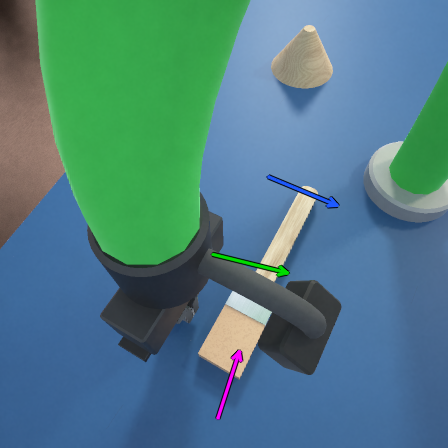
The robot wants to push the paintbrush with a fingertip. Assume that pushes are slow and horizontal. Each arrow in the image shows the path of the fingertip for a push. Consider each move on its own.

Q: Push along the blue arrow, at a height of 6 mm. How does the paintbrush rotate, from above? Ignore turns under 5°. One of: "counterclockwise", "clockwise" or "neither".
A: clockwise

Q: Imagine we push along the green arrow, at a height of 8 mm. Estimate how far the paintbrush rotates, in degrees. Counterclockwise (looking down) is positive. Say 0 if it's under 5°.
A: -18
